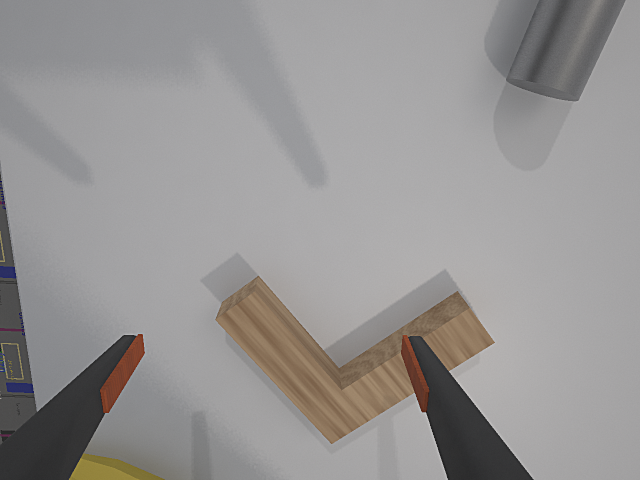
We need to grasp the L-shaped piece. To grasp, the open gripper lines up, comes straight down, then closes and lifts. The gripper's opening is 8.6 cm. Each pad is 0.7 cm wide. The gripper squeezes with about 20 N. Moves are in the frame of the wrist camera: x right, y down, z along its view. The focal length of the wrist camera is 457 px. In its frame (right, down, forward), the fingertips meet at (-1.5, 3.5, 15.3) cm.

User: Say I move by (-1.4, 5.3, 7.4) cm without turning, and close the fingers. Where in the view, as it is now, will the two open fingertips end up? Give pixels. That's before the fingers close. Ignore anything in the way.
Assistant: (173, 416) and (347, 416)

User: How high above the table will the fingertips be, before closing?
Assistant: 0.9 cm

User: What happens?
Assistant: A finger hits the L-shaped piece on the way in.

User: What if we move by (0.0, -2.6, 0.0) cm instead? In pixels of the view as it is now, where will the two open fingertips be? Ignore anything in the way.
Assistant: (144, 266) and (401, 268)

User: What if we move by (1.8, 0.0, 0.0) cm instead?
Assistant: (197, 344) and (454, 345)

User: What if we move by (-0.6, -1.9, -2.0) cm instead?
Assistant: (97, 291) and (394, 293)

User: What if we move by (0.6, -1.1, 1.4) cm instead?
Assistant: (176, 302) and (411, 304)

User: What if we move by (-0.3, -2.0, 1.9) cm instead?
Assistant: (155, 278) and (384, 280)

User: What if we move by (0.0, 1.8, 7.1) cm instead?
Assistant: (200, 347) and (375, 347)

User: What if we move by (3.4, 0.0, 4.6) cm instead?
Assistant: (263, 319) and (460, 320)
